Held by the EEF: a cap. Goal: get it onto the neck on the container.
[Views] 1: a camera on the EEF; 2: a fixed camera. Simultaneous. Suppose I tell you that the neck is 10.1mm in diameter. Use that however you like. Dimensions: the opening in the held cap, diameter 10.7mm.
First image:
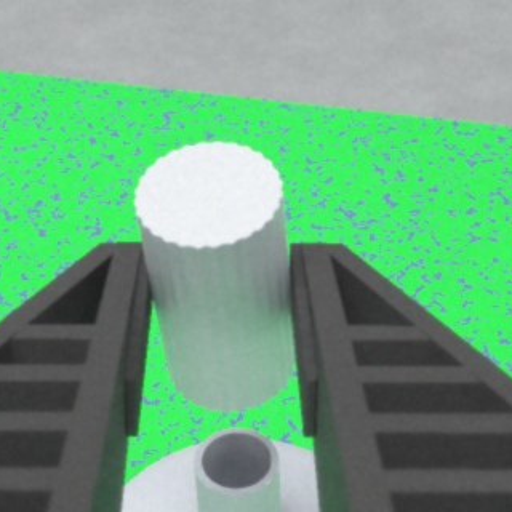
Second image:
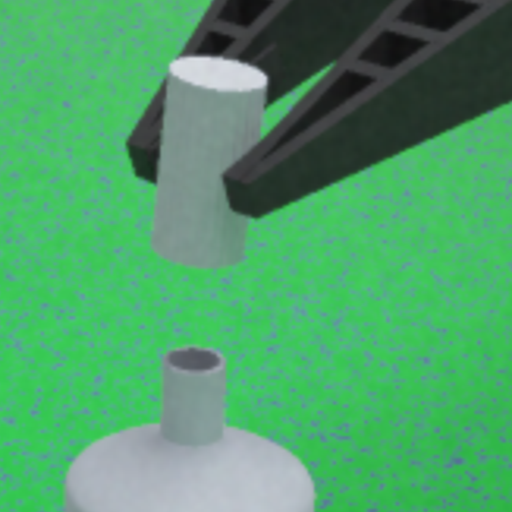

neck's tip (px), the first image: (236, 460)

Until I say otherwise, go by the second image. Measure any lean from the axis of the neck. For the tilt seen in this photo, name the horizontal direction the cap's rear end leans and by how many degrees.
Right, 5°
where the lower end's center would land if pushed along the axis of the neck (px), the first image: (236, 459)
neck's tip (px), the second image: (194, 359)
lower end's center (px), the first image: (231, 359)
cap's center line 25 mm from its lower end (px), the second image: (217, 78)
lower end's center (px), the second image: (197, 249)
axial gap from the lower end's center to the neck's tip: 17.5 mm
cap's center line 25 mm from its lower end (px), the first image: (208, 197)

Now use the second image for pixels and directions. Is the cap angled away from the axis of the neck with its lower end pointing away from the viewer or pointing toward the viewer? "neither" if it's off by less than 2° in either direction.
neither

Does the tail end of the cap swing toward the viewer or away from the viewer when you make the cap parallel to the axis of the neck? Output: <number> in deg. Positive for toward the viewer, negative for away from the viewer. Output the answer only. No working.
1
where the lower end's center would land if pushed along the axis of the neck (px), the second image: (193, 360)
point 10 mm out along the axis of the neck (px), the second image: (196, 297)
